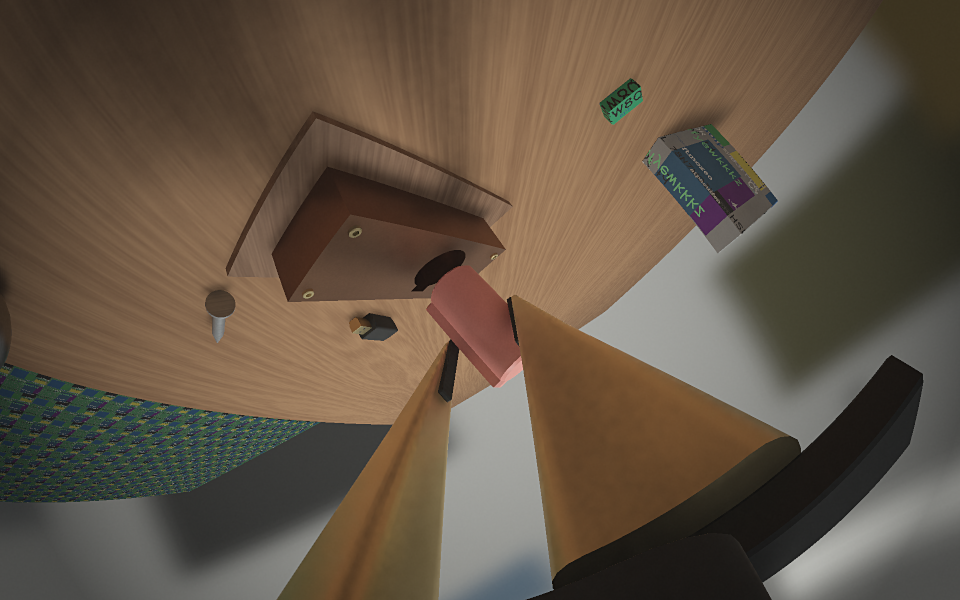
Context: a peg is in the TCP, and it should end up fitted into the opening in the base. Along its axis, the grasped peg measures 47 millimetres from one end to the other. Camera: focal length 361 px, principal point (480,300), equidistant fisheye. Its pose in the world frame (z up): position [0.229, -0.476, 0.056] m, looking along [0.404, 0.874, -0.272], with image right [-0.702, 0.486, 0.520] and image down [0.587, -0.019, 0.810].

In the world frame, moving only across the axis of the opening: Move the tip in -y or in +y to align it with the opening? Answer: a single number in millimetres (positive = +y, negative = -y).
-1.1

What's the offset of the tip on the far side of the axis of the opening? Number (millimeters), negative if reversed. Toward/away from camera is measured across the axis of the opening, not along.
+1.1

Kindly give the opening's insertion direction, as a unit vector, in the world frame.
[0.00, 0.00, -1.00]

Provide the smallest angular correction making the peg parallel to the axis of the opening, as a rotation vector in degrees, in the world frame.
[-1, 11, 0]

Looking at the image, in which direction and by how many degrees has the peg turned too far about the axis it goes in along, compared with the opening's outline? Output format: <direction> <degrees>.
clockwise 14

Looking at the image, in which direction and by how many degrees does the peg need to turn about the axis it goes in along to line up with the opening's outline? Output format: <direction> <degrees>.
counterclockwise 14

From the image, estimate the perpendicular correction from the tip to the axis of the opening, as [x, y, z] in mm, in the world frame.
[-0.1, -1.1, 0.0]

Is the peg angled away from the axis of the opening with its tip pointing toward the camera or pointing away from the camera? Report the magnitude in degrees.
Away, 6°

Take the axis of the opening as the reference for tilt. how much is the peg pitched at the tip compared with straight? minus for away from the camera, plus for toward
-6°

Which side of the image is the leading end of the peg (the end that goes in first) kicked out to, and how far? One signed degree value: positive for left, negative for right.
10°
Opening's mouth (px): (440,268)
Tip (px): (450,283)
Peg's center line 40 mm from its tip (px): (512,350)
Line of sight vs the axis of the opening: 67°
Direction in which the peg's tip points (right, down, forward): [-0.64, -0.68, 0.35]

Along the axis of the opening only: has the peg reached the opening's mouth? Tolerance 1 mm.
No
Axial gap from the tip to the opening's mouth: 8.2 mm
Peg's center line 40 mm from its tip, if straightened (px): (499,361)
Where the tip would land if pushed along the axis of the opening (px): (441,269)
